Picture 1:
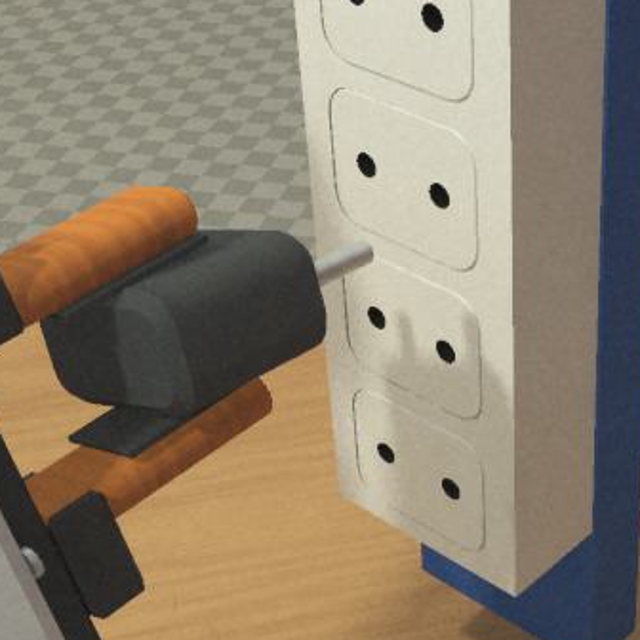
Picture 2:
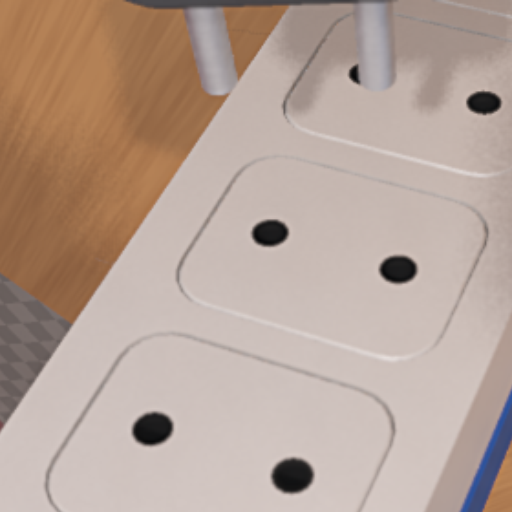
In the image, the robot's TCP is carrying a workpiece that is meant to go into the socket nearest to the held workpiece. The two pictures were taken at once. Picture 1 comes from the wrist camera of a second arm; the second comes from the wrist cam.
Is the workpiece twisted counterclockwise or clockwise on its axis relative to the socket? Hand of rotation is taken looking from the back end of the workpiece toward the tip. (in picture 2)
Counterclockwise
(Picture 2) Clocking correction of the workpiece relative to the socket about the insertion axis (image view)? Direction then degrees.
CW 19 deg
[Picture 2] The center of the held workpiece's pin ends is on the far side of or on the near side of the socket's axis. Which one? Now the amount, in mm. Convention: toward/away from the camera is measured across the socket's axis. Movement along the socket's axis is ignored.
Far side, 4.4 mm
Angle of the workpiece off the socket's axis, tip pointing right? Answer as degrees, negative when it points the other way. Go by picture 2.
3
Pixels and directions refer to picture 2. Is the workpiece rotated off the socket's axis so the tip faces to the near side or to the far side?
Far side
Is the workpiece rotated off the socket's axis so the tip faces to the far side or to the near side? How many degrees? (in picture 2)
Far side, 4°
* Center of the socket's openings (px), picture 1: (402, 180)
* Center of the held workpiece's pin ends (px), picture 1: (330, 249)
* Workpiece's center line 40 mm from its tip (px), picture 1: (152, 332)
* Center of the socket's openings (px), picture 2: (333, 251)
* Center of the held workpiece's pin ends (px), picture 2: (298, 83)
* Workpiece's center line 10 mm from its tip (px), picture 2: (287, 10)
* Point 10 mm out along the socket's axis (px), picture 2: (330, 194)
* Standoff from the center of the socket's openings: 23.5 mm
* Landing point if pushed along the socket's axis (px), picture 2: (310, 229)
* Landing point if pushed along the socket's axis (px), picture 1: (420, 199)
